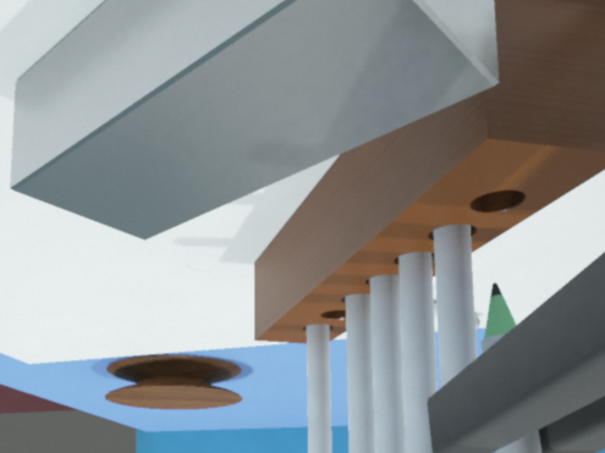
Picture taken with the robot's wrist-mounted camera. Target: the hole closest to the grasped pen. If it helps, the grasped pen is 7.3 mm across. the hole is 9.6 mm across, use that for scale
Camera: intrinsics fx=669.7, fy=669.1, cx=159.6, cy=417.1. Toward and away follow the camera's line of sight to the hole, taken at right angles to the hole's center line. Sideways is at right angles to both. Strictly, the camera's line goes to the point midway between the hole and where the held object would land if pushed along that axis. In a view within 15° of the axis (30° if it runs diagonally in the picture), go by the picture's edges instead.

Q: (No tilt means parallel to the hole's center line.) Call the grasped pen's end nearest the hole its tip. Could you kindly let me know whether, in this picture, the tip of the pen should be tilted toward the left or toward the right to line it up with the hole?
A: The tip should be tilted toward the right.

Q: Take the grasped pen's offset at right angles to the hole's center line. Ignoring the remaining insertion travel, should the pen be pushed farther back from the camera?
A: Yes.

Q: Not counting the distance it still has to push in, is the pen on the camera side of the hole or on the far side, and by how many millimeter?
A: On the camera side, 2.5 mm.

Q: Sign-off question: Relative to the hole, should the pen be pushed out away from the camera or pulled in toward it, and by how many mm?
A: Out away from the camera, 2.5 mm

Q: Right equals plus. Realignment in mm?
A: 1.2 mm

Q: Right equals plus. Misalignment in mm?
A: -1.2 mm
